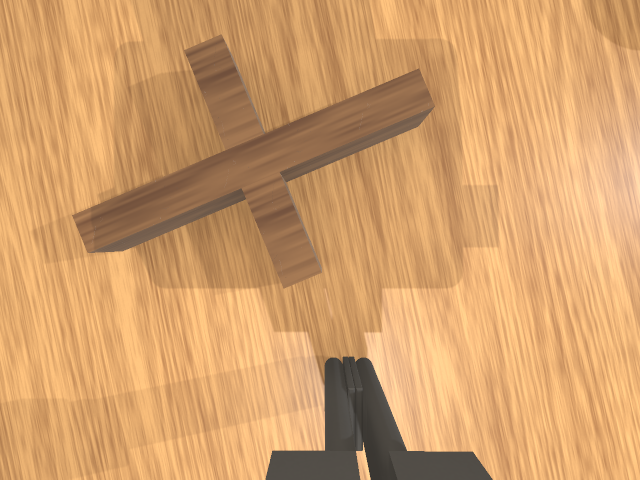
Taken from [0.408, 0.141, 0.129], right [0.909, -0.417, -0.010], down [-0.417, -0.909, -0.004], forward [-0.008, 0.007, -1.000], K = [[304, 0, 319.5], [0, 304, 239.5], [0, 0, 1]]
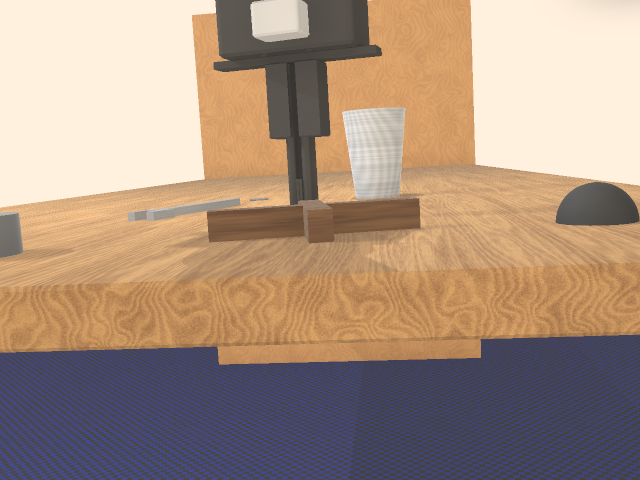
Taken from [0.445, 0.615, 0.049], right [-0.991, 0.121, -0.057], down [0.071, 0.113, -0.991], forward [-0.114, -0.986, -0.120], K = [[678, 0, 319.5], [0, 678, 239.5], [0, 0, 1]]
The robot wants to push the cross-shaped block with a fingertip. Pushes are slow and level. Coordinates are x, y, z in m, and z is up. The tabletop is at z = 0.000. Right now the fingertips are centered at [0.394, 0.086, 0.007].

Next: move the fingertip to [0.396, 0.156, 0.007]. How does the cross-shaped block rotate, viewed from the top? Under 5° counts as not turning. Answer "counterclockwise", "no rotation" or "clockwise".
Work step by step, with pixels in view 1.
The push goes from [348, 380] to [279, 219].
In view 1, it goes mostly up.
The center of mass is at [258, 167].
The push's line passes through the center of mass.
Pushing up, through the center of mass, slides it with almost no turn.
Answer: no rotation
